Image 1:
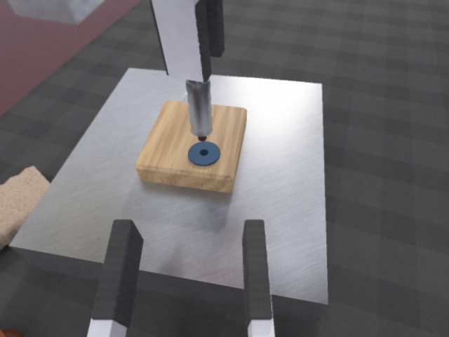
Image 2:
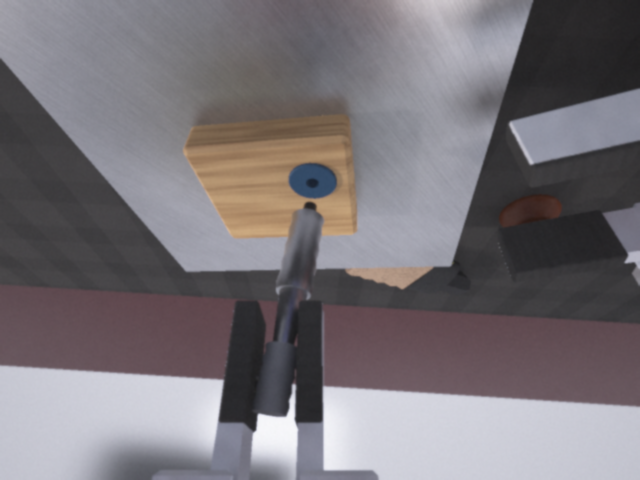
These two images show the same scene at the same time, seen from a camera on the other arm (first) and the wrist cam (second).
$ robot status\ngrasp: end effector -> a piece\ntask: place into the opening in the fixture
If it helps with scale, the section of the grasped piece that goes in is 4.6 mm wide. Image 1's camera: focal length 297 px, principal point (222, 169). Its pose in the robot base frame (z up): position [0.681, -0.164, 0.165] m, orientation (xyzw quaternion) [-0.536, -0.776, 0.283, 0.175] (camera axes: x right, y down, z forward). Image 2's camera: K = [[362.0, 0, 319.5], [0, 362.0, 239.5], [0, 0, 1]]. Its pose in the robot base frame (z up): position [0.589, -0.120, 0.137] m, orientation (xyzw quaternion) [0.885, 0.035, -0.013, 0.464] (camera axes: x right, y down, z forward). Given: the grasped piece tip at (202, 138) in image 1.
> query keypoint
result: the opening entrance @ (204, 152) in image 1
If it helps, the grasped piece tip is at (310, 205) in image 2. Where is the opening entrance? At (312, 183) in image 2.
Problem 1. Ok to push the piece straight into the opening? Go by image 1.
Not yet. Swing the piece's tail end 4° nearer to the camera, pivoting on its tip. Then slide it straight in.
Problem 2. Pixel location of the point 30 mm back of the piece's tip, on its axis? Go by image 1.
(198, 86)
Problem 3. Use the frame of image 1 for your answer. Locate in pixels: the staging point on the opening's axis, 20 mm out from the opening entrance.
(200, 124)
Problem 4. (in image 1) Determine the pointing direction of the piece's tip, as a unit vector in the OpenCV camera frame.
[0.01, 0.69, 0.73]
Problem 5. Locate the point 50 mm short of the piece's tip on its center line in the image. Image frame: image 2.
(282, 348)
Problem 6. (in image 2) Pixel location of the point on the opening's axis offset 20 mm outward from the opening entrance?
(308, 227)
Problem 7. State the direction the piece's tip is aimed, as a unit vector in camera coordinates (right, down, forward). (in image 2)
[0.14, -0.82, 0.56]
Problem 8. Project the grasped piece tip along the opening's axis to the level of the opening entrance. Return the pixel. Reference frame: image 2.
(312, 183)
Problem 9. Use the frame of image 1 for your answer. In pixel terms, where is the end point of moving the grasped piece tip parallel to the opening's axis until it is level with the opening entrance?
(204, 152)
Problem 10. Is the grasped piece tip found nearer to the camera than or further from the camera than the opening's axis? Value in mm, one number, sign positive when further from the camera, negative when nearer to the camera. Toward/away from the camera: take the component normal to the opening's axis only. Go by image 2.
0.0
